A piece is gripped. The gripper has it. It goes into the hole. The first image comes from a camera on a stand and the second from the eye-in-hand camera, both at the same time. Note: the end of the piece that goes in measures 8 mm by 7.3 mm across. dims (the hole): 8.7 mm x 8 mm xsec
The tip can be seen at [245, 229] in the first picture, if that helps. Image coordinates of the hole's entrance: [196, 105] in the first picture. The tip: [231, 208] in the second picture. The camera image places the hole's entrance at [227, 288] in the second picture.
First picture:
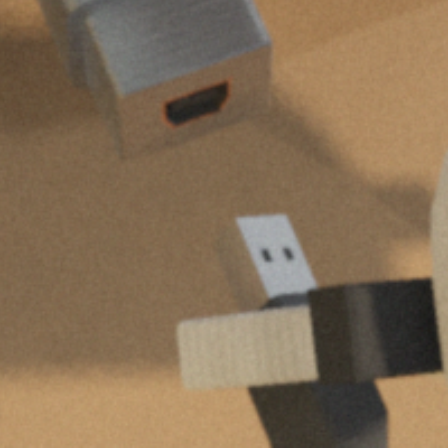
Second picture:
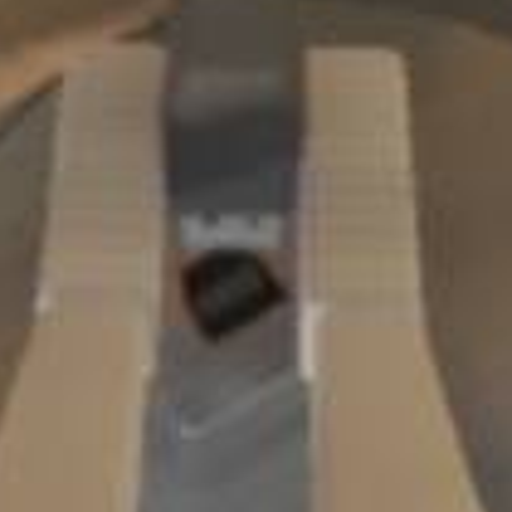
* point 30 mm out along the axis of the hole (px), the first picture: [287, 309]
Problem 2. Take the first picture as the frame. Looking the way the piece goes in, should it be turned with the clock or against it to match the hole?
Against it
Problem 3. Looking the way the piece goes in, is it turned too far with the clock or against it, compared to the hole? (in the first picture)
With it
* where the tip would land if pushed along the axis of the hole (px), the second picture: [233, 281]
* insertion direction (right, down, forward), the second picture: [-0.01, 0.49, 0.87]
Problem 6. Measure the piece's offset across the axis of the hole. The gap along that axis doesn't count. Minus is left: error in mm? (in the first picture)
-0.8 mm
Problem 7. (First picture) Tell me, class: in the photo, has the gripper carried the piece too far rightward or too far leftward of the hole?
It has carried it too far leftward.
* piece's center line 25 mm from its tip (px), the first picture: [321, 409]
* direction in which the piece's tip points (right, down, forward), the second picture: [-0.02, 0.50, 0.87]
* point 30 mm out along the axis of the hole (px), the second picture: [225, 160]
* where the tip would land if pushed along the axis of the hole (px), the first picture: [191, 108]
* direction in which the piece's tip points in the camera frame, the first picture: [-0.33, -0.80, 0.51]
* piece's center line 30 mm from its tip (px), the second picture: [235, 52]
